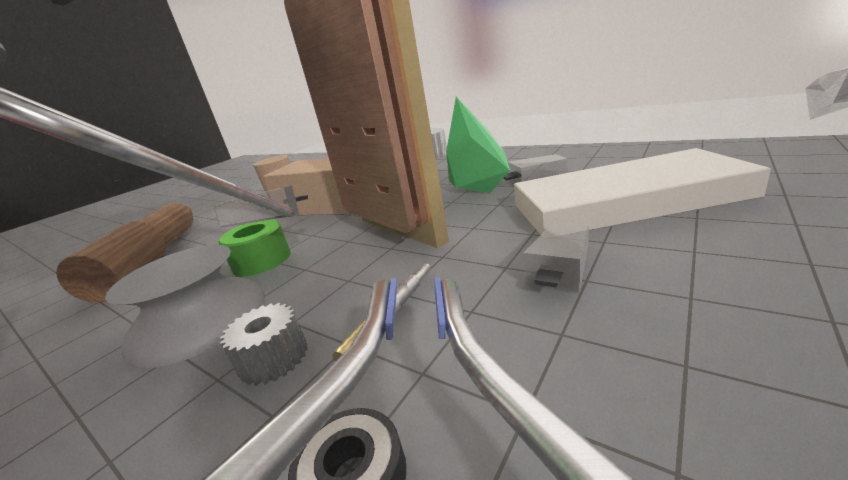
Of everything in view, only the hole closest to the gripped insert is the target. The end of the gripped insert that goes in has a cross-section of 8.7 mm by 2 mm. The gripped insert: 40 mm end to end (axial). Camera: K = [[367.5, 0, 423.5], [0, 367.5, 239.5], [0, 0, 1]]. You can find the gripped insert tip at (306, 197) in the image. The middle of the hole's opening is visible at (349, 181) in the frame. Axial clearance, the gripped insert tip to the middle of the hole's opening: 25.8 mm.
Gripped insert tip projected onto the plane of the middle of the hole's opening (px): (350, 180)
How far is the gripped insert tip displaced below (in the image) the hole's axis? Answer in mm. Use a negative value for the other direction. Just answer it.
0
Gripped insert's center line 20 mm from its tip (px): (264, 206)
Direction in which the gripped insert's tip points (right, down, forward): [0.83, -0.27, 0.49]
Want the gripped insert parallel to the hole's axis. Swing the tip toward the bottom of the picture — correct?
No
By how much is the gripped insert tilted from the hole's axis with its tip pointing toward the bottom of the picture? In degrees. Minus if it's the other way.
8
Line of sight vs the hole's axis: 65°
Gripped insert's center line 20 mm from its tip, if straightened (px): (267, 211)
